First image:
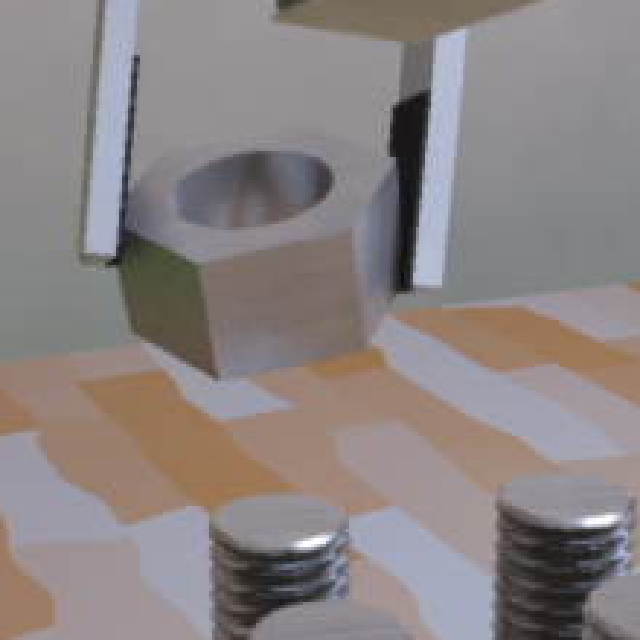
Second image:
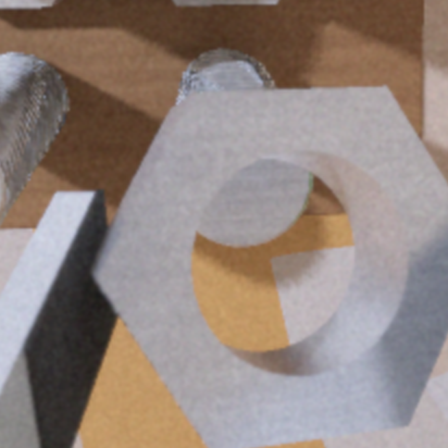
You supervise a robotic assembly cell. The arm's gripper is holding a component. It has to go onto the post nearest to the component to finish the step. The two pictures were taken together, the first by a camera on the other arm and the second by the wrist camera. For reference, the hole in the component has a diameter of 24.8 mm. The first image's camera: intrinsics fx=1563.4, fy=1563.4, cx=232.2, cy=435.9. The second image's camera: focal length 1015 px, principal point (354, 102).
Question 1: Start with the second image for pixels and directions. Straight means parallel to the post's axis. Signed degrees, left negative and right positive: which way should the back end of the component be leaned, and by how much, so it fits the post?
-9°

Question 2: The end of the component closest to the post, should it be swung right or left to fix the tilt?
It should be swung right.

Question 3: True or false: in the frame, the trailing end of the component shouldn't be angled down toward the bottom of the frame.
False
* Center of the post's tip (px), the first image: (279, 517)
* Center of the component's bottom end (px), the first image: (269, 304)
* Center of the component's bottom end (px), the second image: (263, 253)
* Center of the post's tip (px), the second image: (243, 180)
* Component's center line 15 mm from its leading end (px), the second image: (291, 259)
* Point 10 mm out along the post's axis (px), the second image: (246, 196)
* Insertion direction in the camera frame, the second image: [-0.16, -0.17, 0.97]
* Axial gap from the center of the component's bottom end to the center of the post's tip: 36.1 mm
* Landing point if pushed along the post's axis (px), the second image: (248, 184)
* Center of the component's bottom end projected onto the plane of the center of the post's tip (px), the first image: (273, 516)
